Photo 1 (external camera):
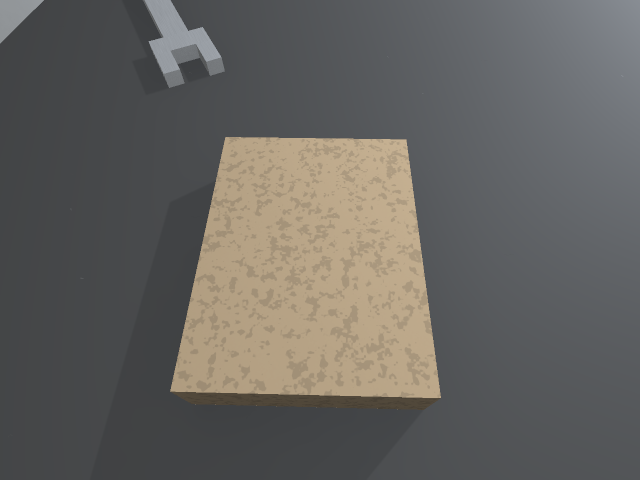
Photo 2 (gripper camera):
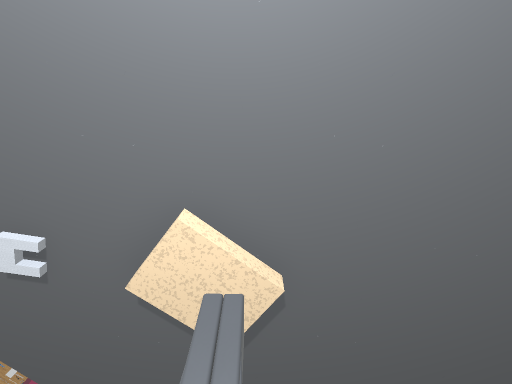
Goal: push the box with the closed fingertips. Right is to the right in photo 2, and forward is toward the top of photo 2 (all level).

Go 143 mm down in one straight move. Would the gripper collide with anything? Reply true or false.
false
